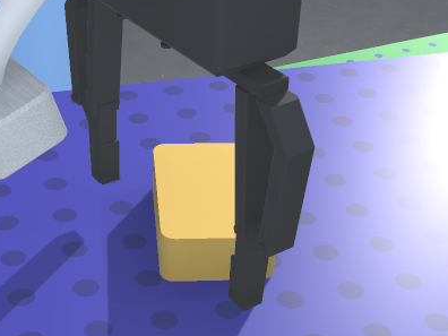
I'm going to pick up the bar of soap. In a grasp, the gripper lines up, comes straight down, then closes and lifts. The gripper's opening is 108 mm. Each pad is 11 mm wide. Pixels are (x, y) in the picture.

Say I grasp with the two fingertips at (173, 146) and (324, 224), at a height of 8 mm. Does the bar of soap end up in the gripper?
No.
